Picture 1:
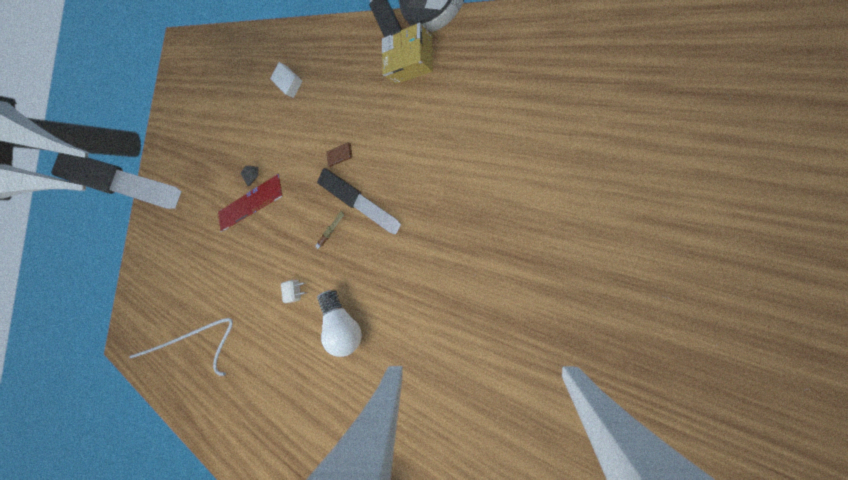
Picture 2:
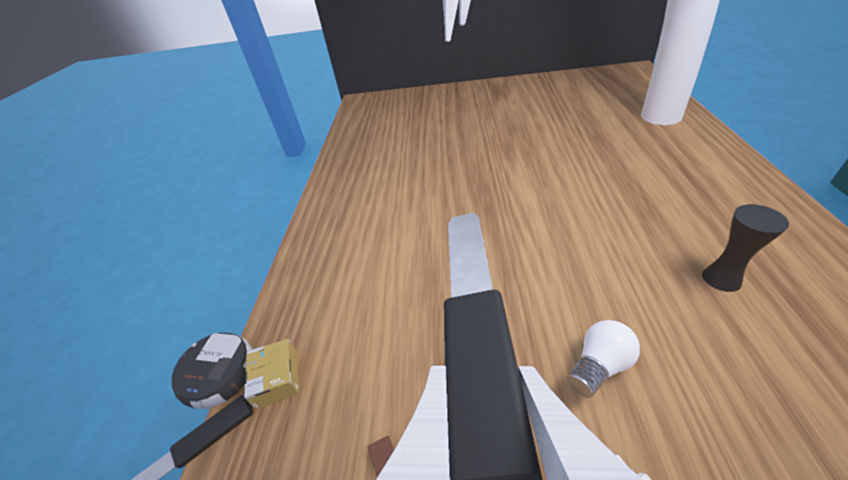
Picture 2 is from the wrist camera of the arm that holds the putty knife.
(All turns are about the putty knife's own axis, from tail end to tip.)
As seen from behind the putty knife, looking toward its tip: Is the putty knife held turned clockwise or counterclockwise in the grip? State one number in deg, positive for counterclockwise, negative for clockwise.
14
